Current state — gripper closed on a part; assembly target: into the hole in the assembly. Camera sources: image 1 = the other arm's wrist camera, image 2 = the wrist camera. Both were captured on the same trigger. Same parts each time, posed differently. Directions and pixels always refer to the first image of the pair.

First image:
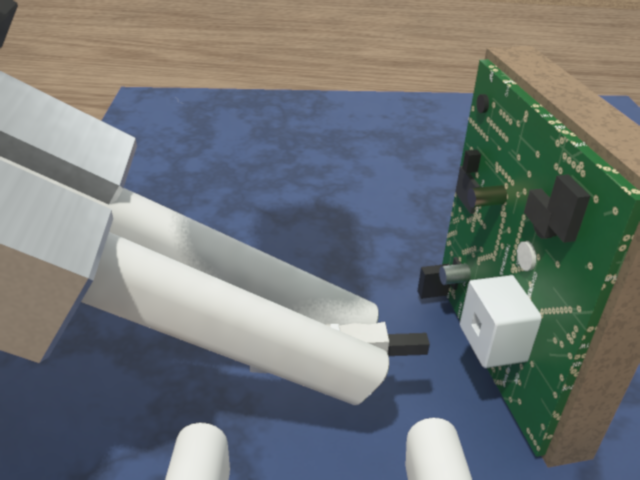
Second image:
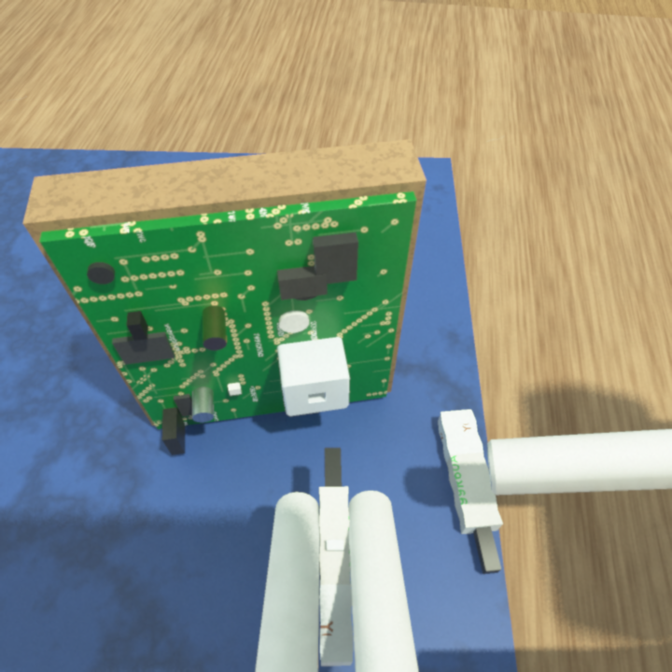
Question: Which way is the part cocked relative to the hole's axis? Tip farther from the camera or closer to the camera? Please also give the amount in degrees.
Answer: Closer, 5°
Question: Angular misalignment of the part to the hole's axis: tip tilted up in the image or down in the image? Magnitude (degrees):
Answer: Down, 6°
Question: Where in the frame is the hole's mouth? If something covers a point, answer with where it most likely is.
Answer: x=476, y=324

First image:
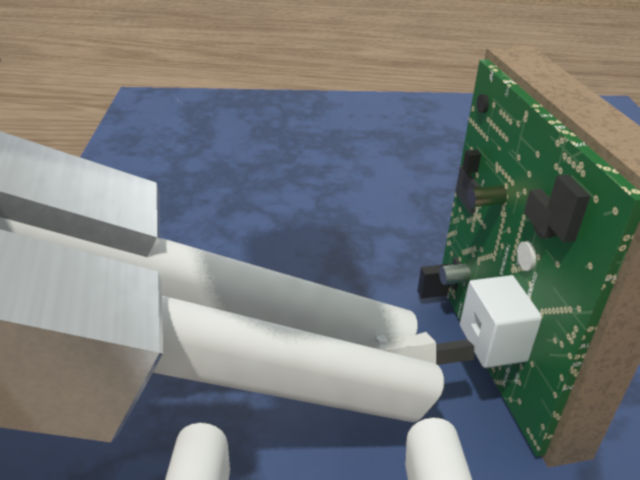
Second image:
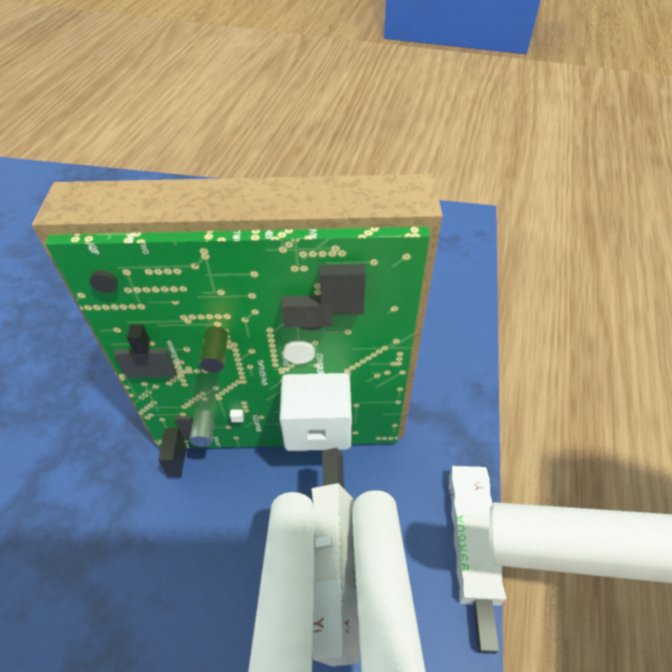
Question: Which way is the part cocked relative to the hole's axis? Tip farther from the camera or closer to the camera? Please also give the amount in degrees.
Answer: 0°
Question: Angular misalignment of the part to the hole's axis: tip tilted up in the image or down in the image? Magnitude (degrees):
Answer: 0°
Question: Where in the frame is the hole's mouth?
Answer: x=476, y=324

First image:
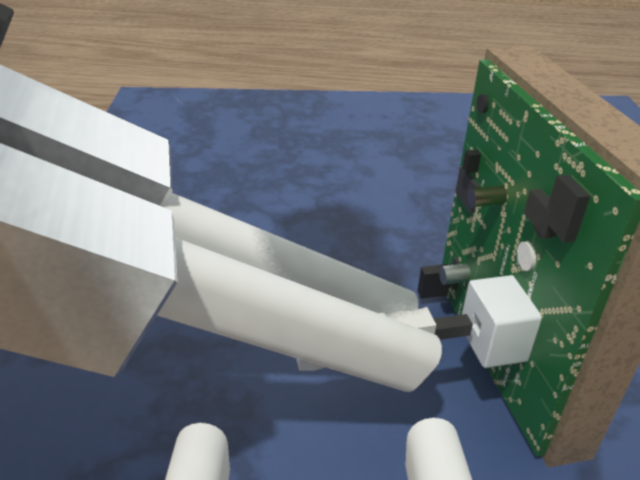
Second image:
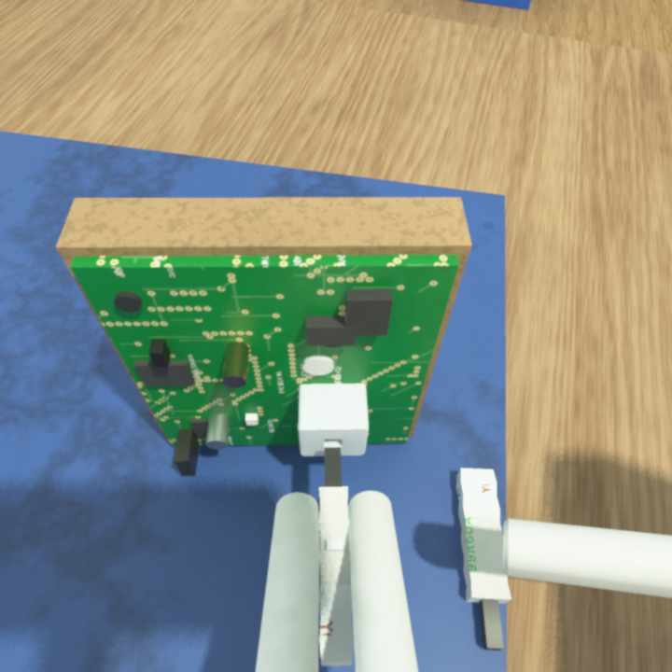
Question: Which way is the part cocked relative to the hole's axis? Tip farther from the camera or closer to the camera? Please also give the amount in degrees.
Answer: 0°
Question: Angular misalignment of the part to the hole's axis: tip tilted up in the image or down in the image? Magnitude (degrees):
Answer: 0°
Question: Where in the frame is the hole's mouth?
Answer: x=476, y=324

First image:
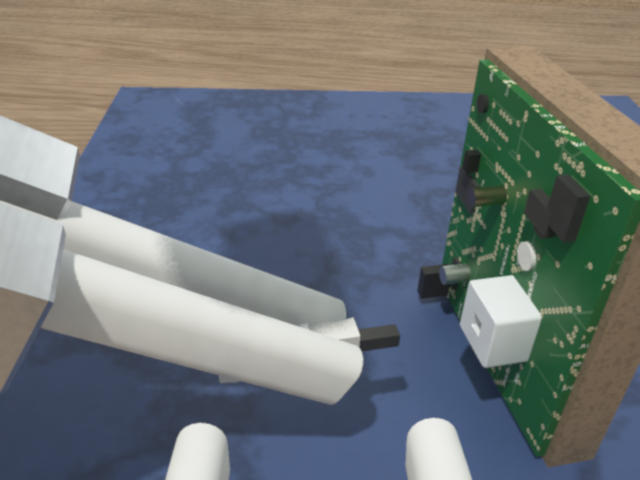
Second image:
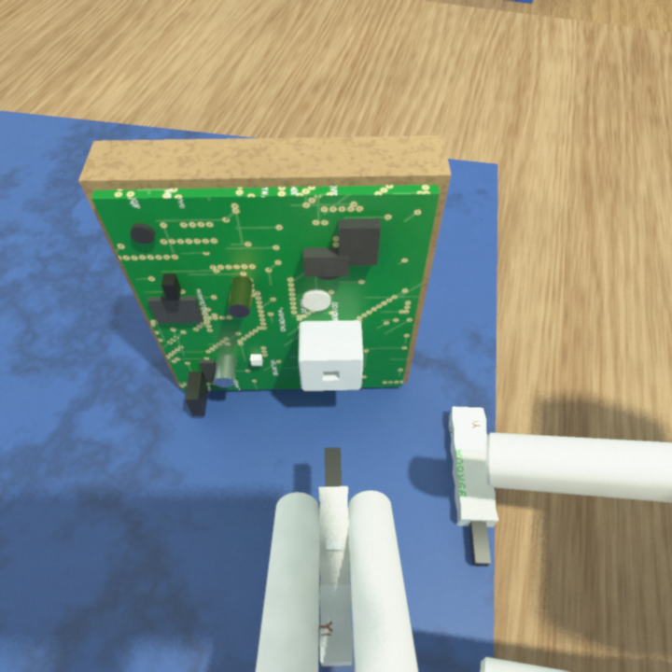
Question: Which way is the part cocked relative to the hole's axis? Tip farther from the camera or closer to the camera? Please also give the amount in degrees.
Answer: 0°
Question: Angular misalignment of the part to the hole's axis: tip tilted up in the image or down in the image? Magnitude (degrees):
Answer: 0°
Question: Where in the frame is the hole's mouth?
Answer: x=476, y=324

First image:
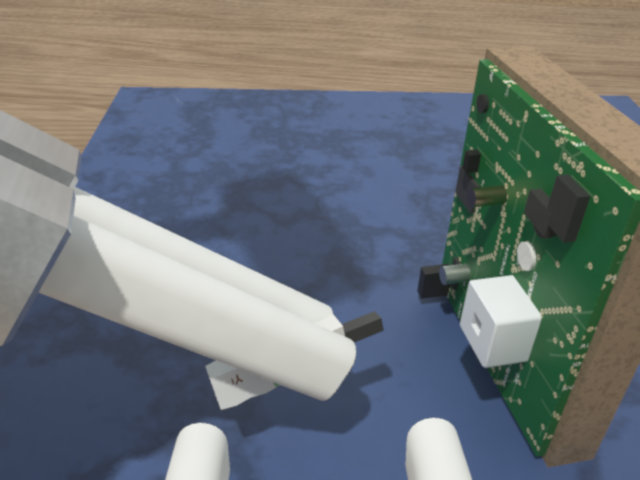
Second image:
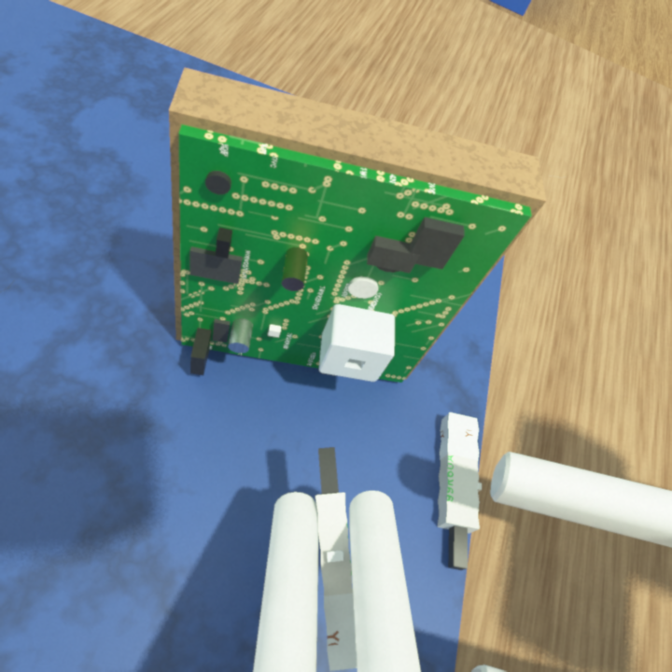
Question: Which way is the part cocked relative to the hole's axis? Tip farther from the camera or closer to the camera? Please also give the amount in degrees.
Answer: Farther, 2°
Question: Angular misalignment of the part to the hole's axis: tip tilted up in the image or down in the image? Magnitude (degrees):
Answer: Up, 14°
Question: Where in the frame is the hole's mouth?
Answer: x=476, y=324
